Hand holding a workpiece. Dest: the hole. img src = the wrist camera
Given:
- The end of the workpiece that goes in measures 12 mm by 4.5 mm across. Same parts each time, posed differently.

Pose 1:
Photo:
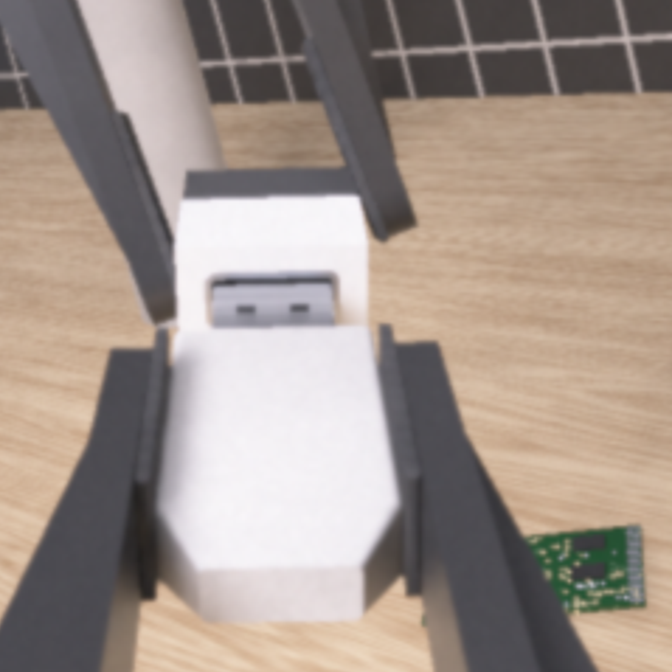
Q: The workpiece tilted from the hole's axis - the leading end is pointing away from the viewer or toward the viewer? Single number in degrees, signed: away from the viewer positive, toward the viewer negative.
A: 0.0
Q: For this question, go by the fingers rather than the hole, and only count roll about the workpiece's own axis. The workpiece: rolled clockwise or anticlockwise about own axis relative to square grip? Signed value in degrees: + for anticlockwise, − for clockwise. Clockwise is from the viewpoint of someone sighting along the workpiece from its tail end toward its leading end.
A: 0.0
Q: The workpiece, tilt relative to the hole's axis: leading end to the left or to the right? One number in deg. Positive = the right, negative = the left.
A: 0.0
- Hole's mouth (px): (272, 300)
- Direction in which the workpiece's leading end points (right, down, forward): [0.02, -0.24, 0.97]

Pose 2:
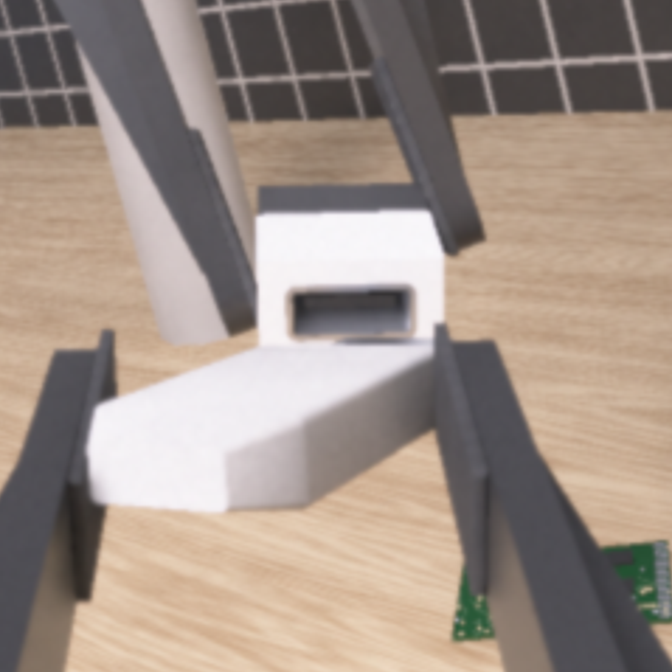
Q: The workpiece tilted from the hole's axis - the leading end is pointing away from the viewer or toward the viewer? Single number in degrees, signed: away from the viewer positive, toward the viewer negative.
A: +20.4
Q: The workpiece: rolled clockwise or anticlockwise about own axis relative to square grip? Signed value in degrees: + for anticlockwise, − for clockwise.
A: +2.9
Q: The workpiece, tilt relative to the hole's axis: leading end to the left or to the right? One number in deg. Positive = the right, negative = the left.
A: +25.0
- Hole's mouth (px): (350, 312)
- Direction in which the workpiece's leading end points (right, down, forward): [0.49, 0.04, 0.87]

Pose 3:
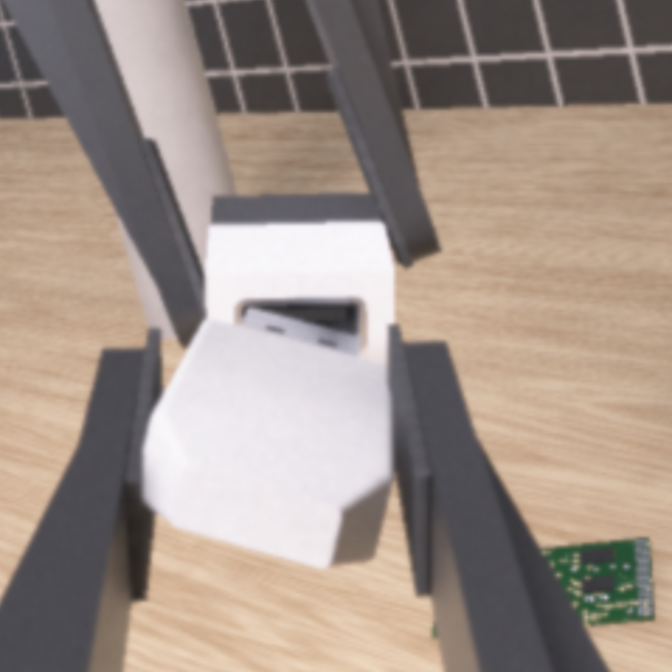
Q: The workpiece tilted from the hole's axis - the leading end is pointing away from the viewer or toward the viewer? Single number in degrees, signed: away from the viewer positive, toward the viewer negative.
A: +12.3
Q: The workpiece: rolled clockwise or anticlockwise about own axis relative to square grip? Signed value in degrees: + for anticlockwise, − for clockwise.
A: -15.0
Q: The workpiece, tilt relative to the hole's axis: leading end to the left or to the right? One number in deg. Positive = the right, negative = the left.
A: +4.9
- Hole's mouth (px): (300, 325)
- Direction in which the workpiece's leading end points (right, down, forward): [0.12, -0.03, 0.99]

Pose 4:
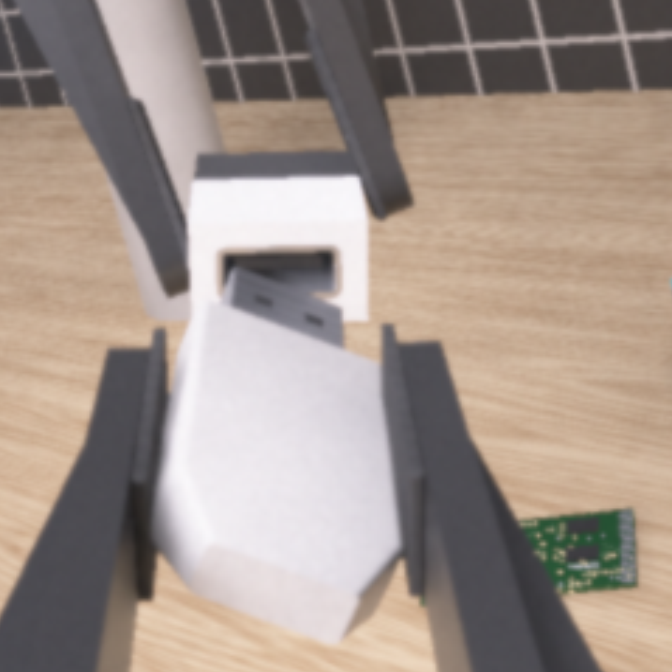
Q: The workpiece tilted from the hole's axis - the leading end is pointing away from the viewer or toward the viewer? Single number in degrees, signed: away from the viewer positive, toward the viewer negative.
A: +0.1
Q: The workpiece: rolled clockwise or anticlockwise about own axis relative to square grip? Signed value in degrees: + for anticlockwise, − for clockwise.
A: -23.0
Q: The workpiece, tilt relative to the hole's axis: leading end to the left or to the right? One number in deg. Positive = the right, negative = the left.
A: +1.7
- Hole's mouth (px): (278, 272)
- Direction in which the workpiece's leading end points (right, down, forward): [0.05, -0.24, 0.97]
